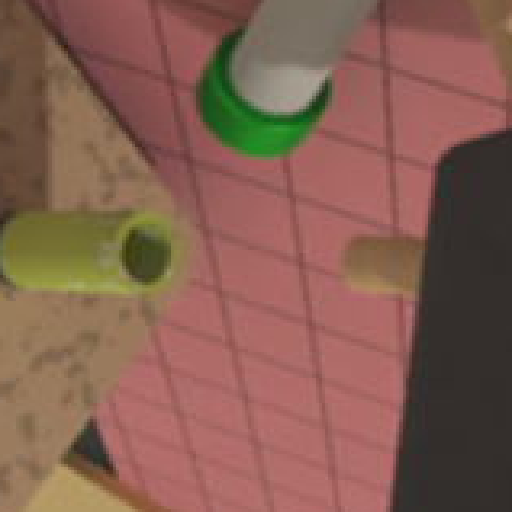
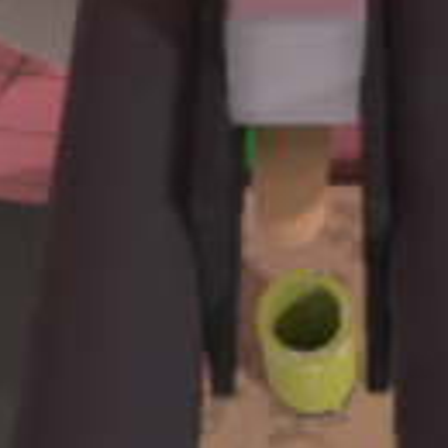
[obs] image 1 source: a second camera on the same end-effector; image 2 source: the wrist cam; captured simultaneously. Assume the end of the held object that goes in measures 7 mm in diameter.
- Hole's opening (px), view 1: (146, 253)
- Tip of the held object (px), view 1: (356, 262)
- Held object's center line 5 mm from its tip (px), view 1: (389, 264)
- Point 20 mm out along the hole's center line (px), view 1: (258, 256)
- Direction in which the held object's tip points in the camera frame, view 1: [-0.89, -0.04, 0.45]
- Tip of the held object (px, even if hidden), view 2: (290, 214)
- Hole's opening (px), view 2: (305, 316)
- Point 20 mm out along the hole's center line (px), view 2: (298, 261)
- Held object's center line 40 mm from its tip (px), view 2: (293, 41)
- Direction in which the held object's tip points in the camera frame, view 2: [-0.04, 0.46, 0.89]
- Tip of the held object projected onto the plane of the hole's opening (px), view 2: (303, 321)
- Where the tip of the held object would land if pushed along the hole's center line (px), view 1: (143, 255)
